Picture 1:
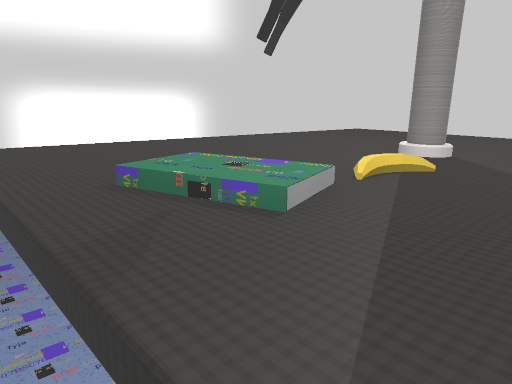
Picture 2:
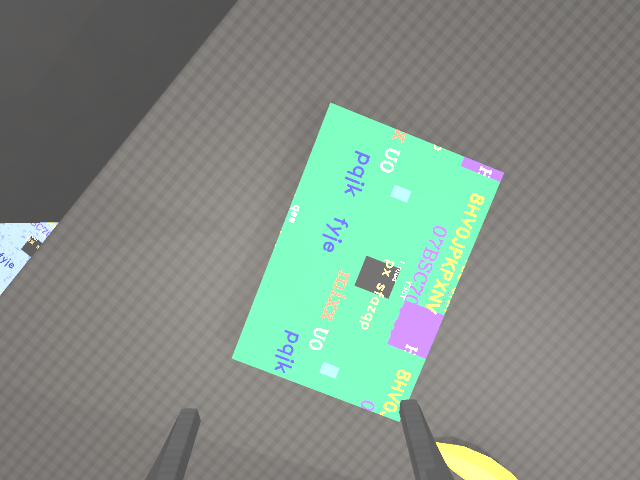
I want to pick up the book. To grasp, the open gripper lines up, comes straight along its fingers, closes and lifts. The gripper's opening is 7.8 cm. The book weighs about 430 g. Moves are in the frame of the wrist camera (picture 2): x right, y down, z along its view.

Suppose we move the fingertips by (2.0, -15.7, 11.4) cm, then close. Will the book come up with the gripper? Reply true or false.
false

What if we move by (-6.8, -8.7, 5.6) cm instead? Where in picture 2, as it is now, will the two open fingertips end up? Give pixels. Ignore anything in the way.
(112, 205) and (253, 200)

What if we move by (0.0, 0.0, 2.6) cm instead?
(219, 385) and (386, 379)

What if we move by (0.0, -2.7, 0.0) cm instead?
(199, 344) and (399, 336)

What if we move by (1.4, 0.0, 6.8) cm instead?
(264, 355) and (396, 350)

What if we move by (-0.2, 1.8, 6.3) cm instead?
(234, 389) and (370, 383)

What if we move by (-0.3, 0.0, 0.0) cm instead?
(192, 414) and (392, 406)

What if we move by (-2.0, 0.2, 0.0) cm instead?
(147, 419) and (347, 411)

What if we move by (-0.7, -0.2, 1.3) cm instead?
(193, 394) and (376, 386)
